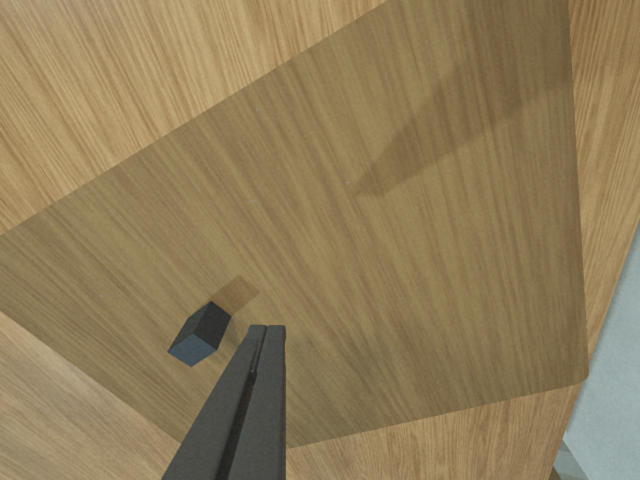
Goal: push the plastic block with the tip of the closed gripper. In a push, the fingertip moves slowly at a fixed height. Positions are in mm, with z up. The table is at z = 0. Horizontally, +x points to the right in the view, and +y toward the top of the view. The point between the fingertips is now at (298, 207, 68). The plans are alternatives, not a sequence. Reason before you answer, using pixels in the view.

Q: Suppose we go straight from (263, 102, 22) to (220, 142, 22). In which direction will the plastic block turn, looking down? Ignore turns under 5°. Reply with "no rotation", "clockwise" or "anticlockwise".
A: Center of mass: (201, 333)
Path: (249, 376) to (188, 342)
Looking along the push, its line passes 11 mm left of the center of mass.
Pushing on the left turns it clockwise.
Answer: clockwise

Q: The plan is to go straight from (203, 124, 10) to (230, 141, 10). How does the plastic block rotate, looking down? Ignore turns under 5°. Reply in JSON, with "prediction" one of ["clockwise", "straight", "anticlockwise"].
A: Center of mass: (201, 333)
Path: (181, 344) to (207, 331)
Looking along the push, its line passes 6 mm right of the center of mass.
Pushing on the right turns it counterclockwise.
Answer: {"prediction": "anticlockwise"}

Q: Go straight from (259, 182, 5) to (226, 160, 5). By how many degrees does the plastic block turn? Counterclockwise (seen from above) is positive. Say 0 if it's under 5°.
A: Center of mass: (201, 333)
Path: (236, 289) to (200, 310)
Looking along the push, its line passes 12 mm right of the center of mass.
Pushing on the right turns it counterclockwise.
Answer: 50

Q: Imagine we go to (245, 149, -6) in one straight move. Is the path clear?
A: Path of the gripper's tip: (268, 330) to (230, 311)
Height above the table: 68 mm to -6 mm
After 86 mm, a finger hits the plastic block at (209, 345).
Answer: No

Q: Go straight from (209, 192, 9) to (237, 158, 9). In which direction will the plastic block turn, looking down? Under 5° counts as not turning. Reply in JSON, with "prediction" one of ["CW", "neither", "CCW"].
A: Center of mass: (201, 333)
Path: (167, 281) to (213, 315)
Looking along the push, its line passes 13 mm left of the center of mass.
Pushing on the left turns it clockwise.
Answer: {"prediction": "CW"}
